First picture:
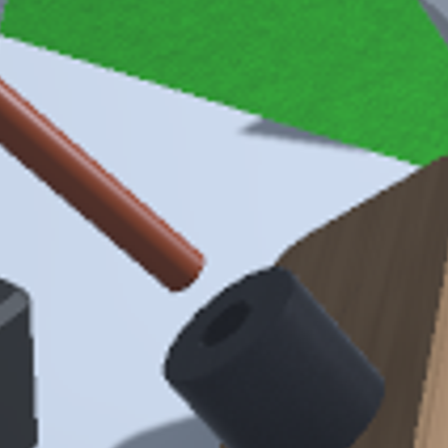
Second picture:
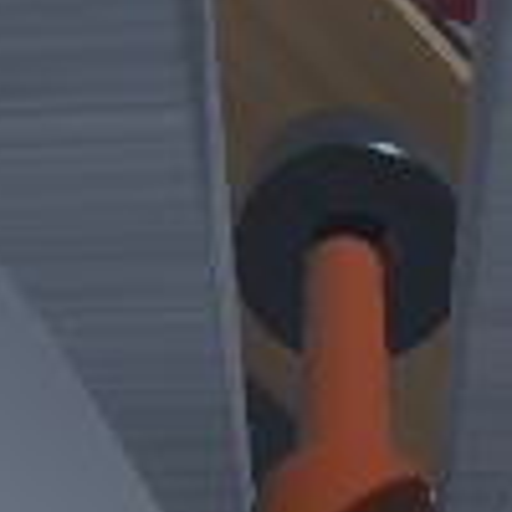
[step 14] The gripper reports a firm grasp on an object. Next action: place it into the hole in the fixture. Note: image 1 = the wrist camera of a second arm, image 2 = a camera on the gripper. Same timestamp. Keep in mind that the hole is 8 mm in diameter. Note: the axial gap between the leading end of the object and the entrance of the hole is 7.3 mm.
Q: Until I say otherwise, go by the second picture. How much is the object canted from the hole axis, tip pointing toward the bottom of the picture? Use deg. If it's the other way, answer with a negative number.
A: -6.9
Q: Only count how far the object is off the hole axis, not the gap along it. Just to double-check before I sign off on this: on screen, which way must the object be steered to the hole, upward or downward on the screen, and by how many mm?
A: Downward, 0.9 mm
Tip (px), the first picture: [189, 276]
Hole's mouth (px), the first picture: [225, 323]
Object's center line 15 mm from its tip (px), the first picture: [101, 199]
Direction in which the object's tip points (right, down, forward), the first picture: [0.74, 0.59, 0.34]
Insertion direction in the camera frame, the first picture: [0.65, 0.68, 0.34]
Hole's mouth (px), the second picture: [352, 255]
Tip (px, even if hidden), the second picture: [343, 268]
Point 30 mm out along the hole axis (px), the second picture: [366, 364]
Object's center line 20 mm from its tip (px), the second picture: [343, 372]
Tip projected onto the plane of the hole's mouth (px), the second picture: [341, 246]
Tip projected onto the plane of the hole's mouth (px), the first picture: [226, 318]
